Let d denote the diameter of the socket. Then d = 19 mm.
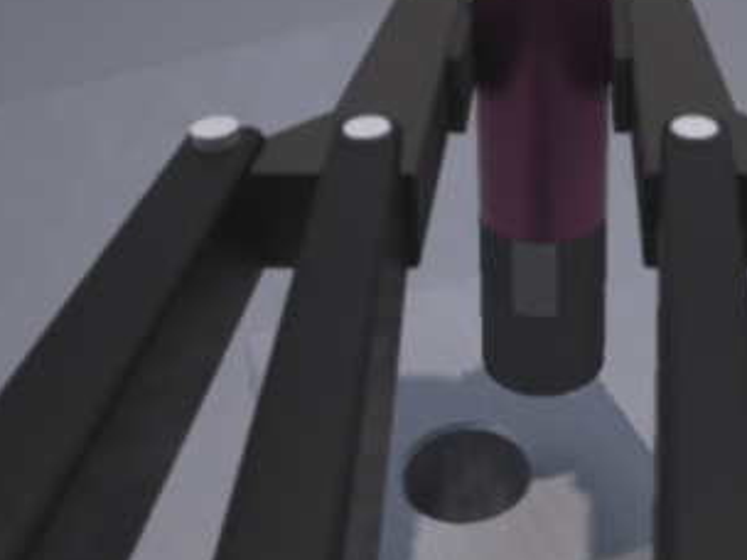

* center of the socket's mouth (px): (466, 469)
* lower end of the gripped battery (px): (543, 358)
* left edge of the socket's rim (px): (402, 473)
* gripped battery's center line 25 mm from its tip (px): (543, 211)
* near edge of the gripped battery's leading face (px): (546, 399)
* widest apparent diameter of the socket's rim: 128 px
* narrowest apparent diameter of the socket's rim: 93 px
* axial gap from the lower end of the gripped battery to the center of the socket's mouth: 1.54 cm
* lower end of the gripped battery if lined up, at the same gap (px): (463, 386)
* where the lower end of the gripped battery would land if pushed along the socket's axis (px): (544, 440)
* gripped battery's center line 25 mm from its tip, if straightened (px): (542, 213)
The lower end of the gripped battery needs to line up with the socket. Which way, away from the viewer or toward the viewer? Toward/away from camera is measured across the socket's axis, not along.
toward
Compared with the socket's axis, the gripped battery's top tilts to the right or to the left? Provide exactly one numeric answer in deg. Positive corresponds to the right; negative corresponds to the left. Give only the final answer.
0
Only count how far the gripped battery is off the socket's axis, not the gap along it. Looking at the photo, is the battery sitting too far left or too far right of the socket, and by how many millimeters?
Too far right, 11.8 mm
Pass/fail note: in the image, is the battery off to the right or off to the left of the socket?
Off to the right
